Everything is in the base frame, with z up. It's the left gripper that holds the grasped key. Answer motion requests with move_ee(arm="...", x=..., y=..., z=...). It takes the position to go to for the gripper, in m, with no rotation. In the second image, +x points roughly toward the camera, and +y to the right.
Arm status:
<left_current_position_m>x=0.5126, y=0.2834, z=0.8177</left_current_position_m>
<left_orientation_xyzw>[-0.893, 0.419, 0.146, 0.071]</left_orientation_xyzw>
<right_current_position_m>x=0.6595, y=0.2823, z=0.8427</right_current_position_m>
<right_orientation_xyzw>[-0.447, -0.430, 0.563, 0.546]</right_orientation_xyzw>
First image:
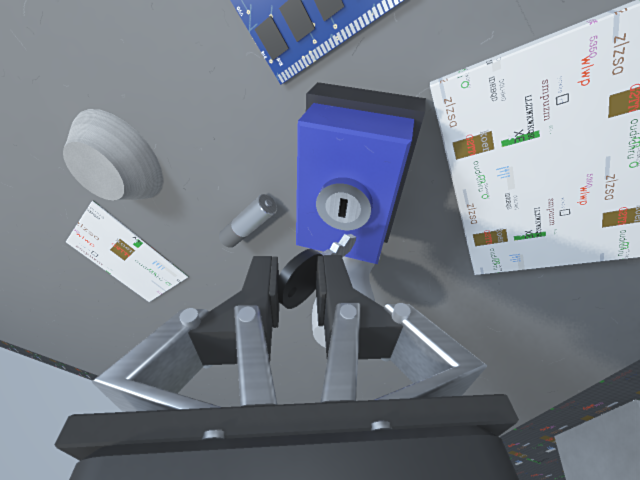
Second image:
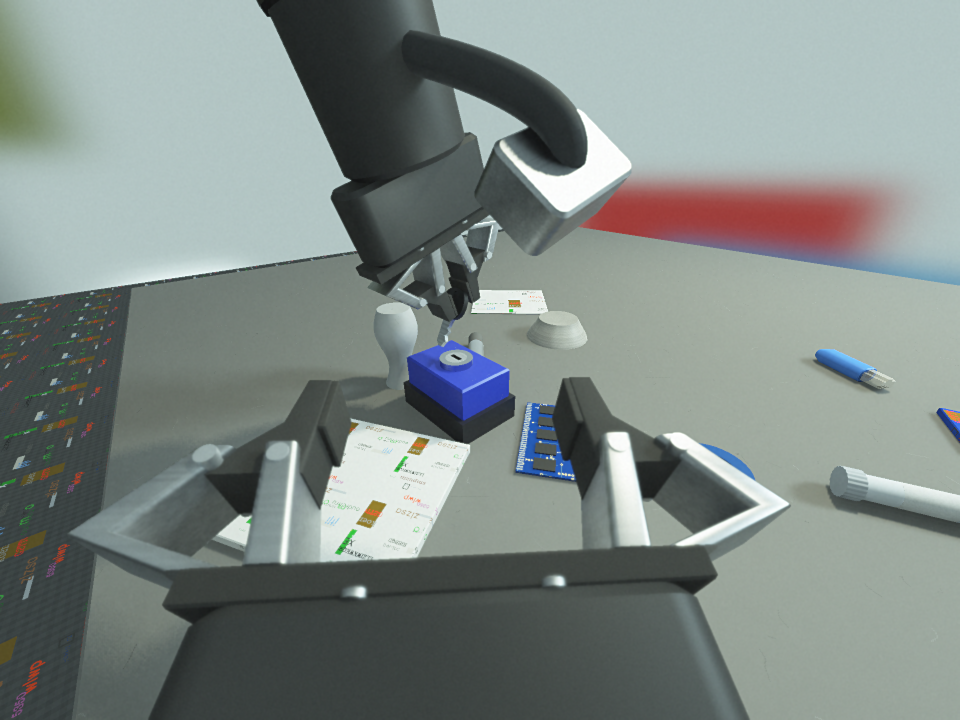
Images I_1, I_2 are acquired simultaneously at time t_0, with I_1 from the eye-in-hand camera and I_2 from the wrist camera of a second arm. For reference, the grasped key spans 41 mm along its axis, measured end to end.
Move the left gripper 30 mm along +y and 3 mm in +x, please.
move_ee(arm="left", x=0.5156, y=0.3134, z=0.8177)
